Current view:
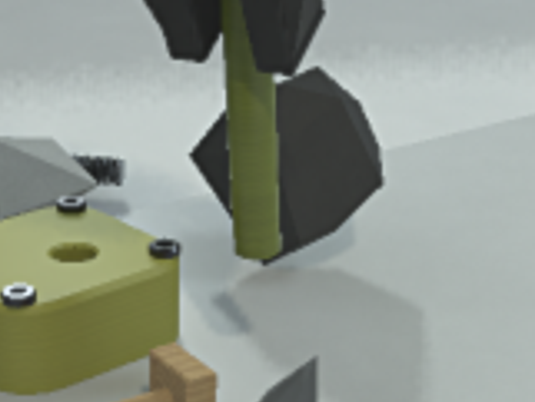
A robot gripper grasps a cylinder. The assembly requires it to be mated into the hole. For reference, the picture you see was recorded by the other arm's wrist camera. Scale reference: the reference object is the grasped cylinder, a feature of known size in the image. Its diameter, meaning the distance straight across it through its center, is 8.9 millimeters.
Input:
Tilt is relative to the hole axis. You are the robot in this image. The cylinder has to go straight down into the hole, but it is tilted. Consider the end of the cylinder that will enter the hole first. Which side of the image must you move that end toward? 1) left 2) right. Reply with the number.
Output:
1
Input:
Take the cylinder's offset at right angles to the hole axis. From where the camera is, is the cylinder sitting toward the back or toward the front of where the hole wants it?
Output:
front
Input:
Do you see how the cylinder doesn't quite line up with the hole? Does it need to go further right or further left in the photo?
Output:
It needs to go further left.
